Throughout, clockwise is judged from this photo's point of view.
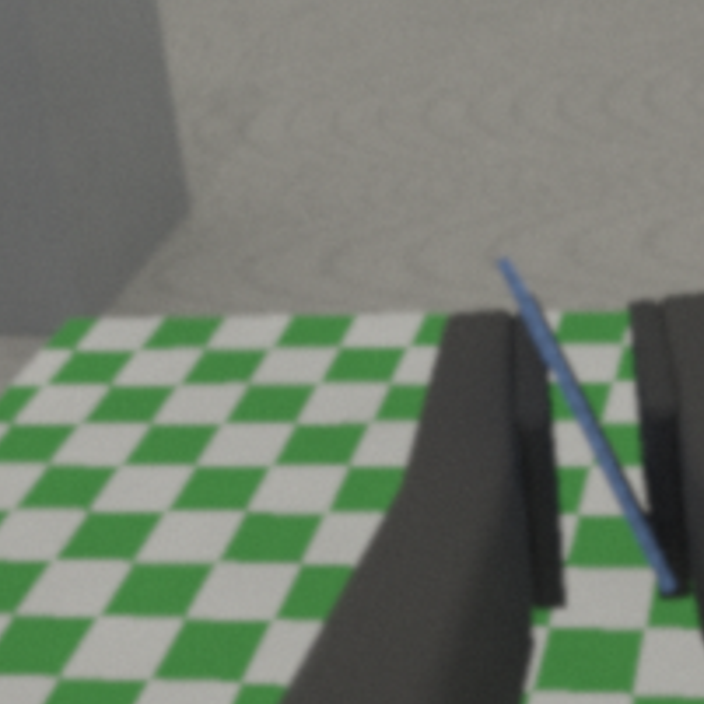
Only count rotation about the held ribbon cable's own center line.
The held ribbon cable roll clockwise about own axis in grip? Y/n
No
